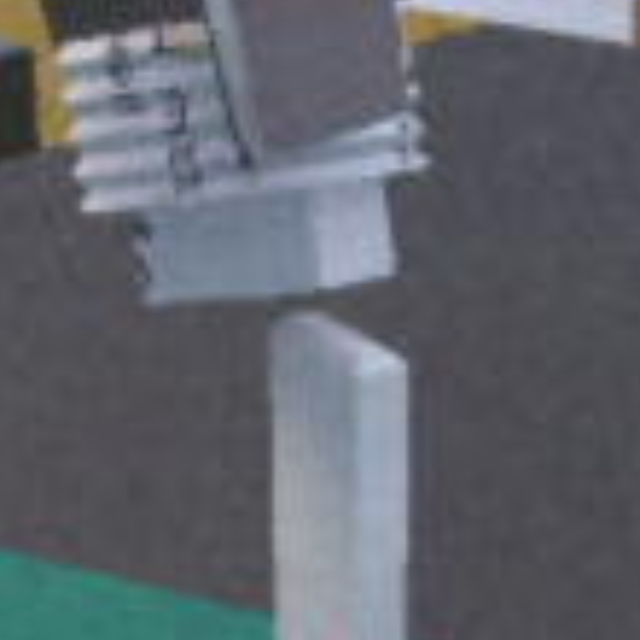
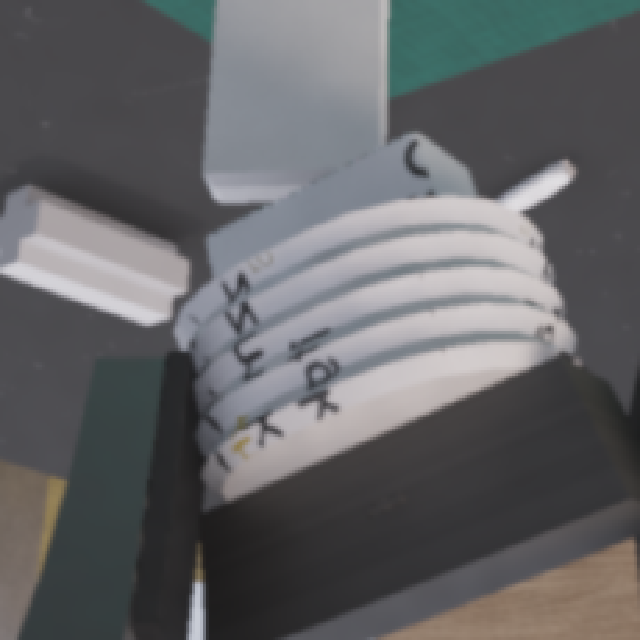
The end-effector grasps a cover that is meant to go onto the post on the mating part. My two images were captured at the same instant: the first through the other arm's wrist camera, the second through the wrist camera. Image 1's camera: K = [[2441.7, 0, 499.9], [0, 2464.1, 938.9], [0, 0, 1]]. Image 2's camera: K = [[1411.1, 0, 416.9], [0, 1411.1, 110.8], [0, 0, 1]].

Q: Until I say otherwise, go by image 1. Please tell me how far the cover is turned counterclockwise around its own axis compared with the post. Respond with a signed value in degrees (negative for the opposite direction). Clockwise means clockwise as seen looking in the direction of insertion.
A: 23
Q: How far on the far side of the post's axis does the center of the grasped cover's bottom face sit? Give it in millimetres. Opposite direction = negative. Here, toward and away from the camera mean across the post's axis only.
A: 2.2
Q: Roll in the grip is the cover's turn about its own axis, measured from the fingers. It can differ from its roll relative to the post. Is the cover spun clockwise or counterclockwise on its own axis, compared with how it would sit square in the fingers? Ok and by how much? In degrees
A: 28° counterclockwise
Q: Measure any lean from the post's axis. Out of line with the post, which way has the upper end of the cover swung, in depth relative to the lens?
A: Away from the lens
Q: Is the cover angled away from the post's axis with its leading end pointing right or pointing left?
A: Right
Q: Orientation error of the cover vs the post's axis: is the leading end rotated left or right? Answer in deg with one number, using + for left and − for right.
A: -8
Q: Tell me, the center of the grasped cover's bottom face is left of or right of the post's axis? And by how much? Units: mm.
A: 7.1 mm left
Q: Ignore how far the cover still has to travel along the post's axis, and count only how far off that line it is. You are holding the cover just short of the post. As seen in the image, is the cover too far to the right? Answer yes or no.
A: No
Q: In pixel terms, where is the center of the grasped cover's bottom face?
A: (268, 290)
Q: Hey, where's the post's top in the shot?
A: (337, 333)
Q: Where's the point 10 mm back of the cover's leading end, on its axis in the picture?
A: (253, 189)
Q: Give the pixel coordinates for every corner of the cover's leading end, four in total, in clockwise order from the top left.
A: (141, 306), (218, 289), (398, 274), (323, 291)
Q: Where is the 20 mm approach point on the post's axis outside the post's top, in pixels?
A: (337, 135)
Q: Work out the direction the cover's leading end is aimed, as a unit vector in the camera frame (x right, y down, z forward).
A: [0.13, 0.94, 0.32]
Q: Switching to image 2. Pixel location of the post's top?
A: (294, 193)
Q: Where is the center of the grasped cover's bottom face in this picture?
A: (337, 203)
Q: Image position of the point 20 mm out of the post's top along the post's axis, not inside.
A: (286, 378)
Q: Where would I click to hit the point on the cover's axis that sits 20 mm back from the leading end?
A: (387, 388)
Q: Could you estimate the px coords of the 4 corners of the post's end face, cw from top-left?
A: (215, 188), (369, 182), (373, 198), (222, 203)
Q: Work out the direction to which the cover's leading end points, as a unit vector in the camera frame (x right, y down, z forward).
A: [-0.26, -0.83, 0.50]
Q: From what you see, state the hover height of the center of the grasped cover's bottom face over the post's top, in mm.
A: 3.8
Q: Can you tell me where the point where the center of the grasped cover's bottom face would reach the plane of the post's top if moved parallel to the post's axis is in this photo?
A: (338, 169)
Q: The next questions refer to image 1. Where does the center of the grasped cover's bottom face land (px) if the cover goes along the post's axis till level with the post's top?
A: (269, 326)
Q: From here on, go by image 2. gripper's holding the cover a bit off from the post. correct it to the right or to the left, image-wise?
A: to the left
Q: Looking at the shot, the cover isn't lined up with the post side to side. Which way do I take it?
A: Left
